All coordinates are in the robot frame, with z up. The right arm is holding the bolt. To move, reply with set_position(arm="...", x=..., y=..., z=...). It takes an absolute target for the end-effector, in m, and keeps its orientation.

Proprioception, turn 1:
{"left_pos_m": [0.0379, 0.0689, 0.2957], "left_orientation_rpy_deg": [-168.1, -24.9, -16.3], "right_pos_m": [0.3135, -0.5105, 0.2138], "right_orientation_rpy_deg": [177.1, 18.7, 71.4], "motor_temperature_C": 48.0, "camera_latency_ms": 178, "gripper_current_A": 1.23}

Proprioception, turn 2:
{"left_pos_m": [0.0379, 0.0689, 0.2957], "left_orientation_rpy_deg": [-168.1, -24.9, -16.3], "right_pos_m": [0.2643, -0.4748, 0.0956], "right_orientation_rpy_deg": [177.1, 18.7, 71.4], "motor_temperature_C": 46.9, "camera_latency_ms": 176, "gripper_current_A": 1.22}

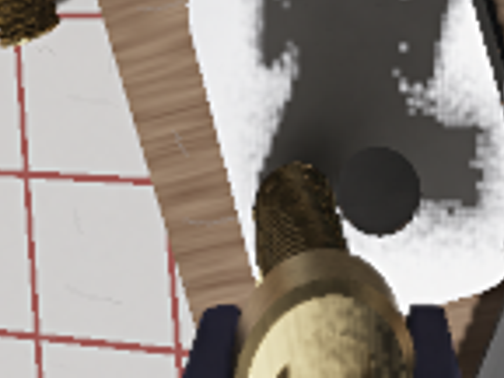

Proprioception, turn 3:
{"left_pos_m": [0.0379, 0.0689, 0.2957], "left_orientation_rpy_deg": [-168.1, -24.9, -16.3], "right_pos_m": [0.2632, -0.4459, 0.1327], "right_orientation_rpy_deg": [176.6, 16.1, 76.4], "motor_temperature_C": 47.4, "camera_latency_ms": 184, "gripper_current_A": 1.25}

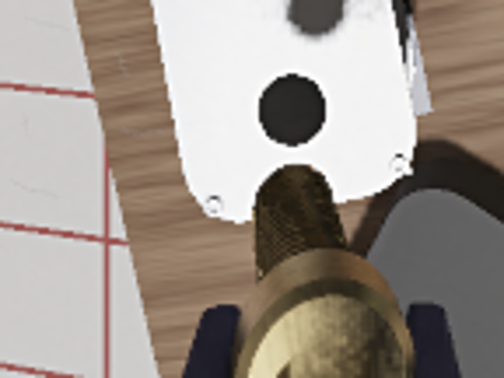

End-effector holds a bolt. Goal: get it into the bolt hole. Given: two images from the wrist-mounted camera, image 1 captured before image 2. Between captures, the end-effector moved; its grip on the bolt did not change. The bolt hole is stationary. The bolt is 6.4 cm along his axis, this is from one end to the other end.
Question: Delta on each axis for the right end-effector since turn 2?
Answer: [-0.0011, 0.0289, 0.0371]
